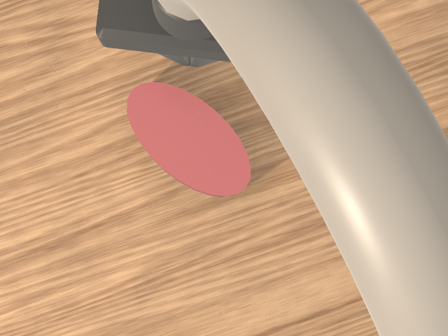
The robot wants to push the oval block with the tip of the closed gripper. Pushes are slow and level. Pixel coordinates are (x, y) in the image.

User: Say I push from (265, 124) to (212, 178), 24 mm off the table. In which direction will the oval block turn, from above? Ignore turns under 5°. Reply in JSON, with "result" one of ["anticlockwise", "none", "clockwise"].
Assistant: {"result": "clockwise"}
